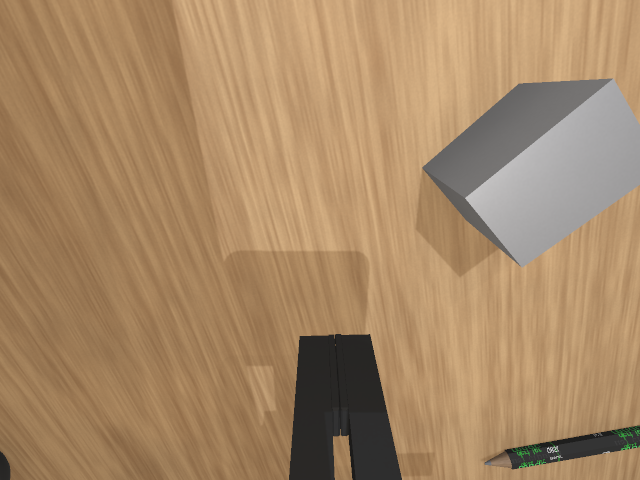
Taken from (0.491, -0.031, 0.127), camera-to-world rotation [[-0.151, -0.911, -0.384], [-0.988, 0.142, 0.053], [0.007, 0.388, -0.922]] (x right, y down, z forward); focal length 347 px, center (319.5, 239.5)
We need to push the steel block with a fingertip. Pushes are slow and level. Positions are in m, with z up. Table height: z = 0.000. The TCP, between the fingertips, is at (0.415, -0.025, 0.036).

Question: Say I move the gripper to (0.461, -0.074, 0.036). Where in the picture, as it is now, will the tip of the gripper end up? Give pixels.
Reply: (494, 189)

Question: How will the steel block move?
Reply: It slides, and turns clockwise by about 15° (seen from above).
